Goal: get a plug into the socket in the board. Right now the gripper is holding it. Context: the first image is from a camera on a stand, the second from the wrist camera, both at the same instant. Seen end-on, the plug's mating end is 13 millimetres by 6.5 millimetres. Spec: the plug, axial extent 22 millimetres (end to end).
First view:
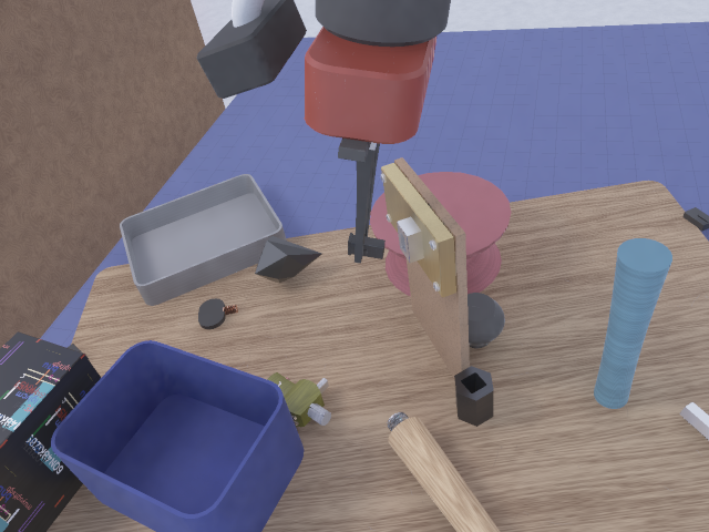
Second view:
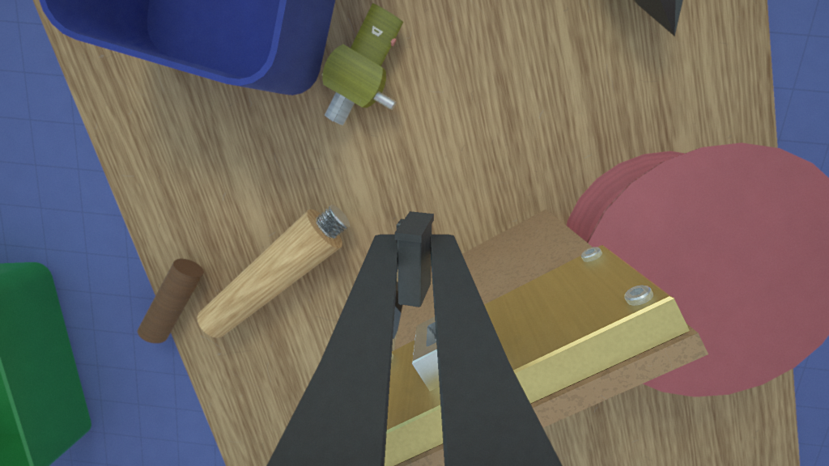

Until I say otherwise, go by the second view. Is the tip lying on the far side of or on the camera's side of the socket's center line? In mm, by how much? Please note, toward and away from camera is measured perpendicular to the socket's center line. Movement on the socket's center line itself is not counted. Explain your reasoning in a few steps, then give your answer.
The second view: tip at [415, 293], socket at [437, 330]
The first view: tip at [384, 249], socket at [403, 242]
Let g be the gap along the axis, d the offset away from the second view's camera, and s the offset to the right in the second view
s ≈ 0.1 mm
In the second view it looks 12.1 mm out along the axis: 0.92 g + 0.38 d = 12.1
In the first view it looks 0.2 mm across the axis (down is positive): 0.88 d - 0.48 s = 0.2
Solving: g = 13.0 mm, d = 0.3 mm
Answer: far side, 0.3 mm

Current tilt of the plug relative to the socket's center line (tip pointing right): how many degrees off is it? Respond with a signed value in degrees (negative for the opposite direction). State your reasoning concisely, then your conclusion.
Tip at [415, 293]
20 mm back along its center line: [415, 230]
If it were straight, that would be at [379, 235]
The difference has a component of 32.3 px right
At about 3.66 px/mm, that's 32.3 / 3.66 = 8.8 mm
Its back end leans asin(8.8 / 20) = 26° that way, so its tip points left
Answer: -26

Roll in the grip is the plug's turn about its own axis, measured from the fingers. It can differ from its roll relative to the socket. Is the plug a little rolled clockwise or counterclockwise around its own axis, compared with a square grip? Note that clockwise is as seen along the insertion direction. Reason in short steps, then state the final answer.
Across its tip, its midline runs from [404, 292] to [426, 295]
Square in the fingers, that would run from [403, 293] to [426, 293]
So it's rolled about 15° clockwise
Answer: clockwise

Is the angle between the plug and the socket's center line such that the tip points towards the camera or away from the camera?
away

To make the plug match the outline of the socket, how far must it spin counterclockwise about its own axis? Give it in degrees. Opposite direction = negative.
+15

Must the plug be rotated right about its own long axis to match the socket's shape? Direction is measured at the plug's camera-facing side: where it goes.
yes
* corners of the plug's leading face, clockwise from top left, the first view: [385, 239], [384, 251], [382, 259], [383, 248]
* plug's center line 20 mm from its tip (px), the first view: [352, 244]
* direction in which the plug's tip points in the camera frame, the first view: [0.98, 0.17, -0.11]
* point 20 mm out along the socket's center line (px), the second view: [402, 273]
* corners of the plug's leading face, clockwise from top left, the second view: [410, 280], [431, 283], [420, 308], [397, 304]
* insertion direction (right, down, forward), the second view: [0.50, 0.84, 0.18]
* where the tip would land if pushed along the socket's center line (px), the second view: [437, 330]
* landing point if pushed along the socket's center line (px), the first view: [403, 243]
